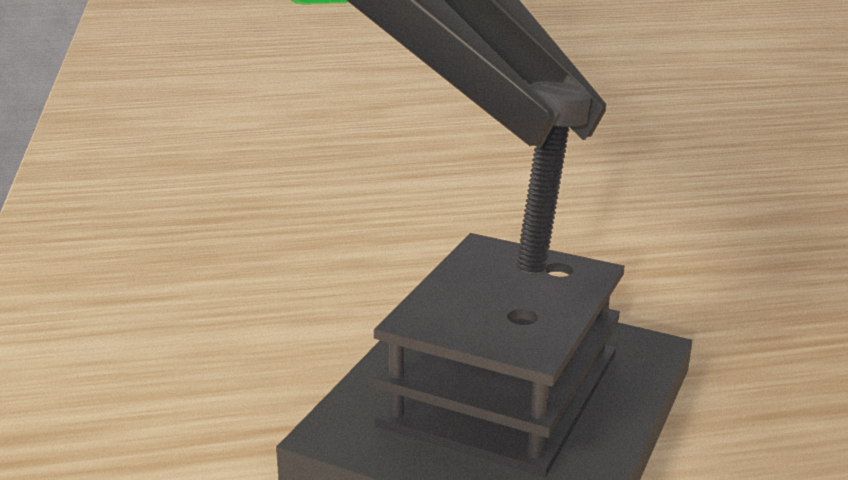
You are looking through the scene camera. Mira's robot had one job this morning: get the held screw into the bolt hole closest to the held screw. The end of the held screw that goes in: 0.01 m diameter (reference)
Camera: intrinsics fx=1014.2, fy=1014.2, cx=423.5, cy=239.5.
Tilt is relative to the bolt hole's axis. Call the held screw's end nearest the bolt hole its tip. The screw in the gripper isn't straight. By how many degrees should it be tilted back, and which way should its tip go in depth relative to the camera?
5.0°, tip away from the camera
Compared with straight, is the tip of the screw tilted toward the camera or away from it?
The tip is tilted 5.0° toward the camera.
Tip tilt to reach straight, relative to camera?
5.0° away from the camera.
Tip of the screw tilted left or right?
Left
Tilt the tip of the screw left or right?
Right
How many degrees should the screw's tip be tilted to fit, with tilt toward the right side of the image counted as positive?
5.2°
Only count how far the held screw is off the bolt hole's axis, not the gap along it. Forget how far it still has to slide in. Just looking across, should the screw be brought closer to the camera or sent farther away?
farther away
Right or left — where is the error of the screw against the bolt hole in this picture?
Right
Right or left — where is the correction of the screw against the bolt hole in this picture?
Left
